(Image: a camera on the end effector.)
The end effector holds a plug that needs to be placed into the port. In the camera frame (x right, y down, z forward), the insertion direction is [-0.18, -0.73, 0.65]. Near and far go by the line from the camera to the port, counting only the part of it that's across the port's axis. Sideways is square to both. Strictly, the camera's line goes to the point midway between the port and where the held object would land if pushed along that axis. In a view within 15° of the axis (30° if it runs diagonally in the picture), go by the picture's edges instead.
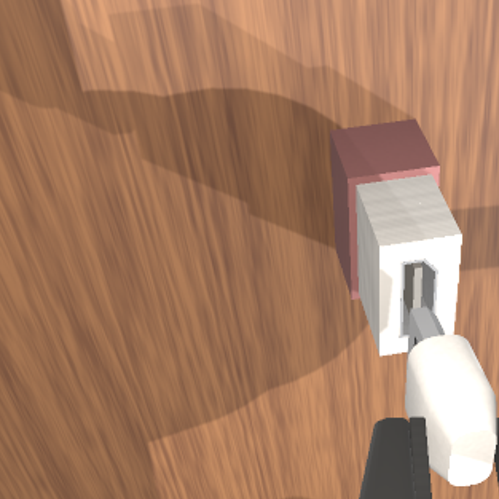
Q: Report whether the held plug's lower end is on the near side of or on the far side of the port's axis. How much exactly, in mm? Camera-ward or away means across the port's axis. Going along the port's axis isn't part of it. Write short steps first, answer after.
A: Tip at (421, 341), port at (418, 298)
Gap along the axis ≈ 5.8 mm
Pushed straight in, it lands at (412, 319)
Its miss has a component of 16.3 px to the far side
Scale that way ≈ 4.53 px/mm
Offset = 16.3 / 4.53 = 3.6 mm
So: 3.6 mm to the far side
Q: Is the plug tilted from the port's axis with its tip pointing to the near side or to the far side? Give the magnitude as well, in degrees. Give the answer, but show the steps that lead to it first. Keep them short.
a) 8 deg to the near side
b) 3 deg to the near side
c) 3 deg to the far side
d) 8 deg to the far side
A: If it were straight, the plug would be seen about 44° from end-on
It's seen about 41° from end-on
Its rear end leans 44 - 41 = 3° to the near side, so its tip points to the far side
So: c
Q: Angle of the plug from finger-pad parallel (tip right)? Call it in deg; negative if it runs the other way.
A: -12
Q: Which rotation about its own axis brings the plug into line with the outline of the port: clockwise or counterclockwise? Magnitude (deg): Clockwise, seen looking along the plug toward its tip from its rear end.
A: 2 deg counterclockwise
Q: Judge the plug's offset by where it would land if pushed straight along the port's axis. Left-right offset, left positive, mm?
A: 2.2 mm
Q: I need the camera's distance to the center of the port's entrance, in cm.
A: 14.4 cm
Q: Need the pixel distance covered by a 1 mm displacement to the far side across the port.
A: 4.6
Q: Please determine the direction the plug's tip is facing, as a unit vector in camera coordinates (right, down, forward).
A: [-0.19, -0.70, 0.69]
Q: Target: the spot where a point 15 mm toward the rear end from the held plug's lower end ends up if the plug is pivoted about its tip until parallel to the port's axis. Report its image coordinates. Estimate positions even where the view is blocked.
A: (445, 404)
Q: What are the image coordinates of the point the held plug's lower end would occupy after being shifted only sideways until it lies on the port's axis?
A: (427, 320)
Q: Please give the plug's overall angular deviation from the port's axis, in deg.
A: 3
